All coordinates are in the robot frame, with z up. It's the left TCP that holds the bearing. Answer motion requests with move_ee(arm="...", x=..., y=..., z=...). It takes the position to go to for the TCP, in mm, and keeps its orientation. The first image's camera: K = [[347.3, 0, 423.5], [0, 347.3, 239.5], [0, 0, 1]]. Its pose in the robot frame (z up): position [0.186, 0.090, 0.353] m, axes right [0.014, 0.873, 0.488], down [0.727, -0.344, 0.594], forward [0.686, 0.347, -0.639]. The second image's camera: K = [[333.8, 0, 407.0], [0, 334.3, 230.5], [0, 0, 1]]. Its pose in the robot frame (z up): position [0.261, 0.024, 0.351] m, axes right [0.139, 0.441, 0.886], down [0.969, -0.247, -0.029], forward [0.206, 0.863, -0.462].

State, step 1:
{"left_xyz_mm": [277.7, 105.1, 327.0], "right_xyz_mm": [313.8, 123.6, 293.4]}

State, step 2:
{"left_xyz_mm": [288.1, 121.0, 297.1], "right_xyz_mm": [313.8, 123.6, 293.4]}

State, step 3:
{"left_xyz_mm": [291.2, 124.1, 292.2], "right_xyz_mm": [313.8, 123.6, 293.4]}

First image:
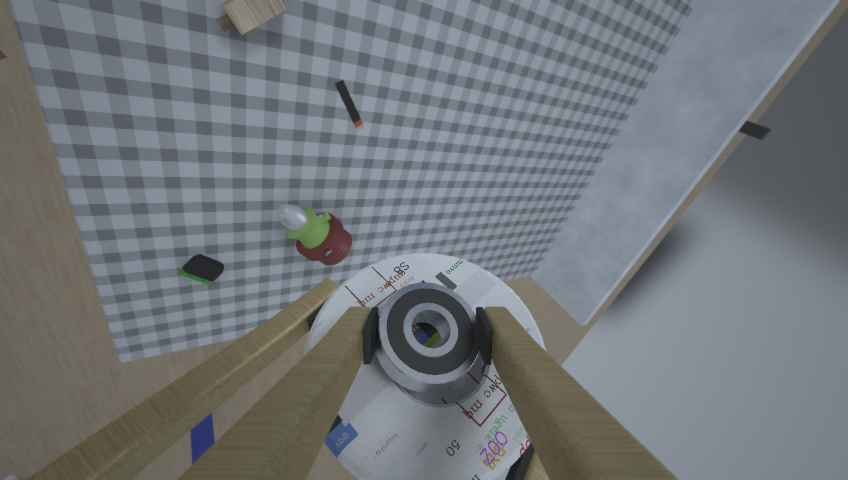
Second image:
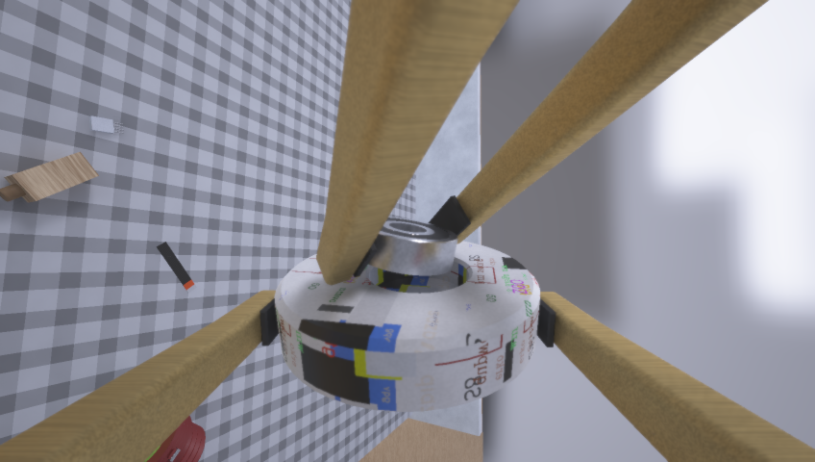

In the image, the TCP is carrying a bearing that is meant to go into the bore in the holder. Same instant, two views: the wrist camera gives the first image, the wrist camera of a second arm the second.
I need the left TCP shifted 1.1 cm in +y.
move_ee(arm="left", x=291.2, y=135.1, z=292.2)

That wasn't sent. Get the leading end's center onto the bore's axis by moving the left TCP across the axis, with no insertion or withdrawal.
move_ee(arm="left", x=291.8, y=128.1, z=296.3)
